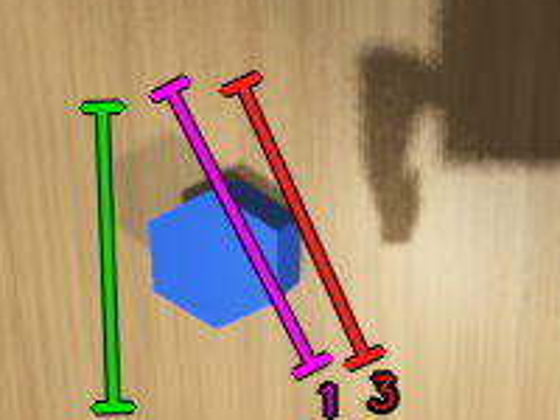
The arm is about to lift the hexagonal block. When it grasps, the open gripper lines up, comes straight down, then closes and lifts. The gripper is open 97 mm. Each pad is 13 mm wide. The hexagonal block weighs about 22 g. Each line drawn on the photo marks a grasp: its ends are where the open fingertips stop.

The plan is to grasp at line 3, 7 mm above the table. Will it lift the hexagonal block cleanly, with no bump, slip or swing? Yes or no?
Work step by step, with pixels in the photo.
Open fingertips: [241, 84] and [364, 358]
Way in: clear.
The fingers overlap it by 11 mm from their tips.
They meet a corner or a slope.
That's too steep for friction to hold.
Answer: No
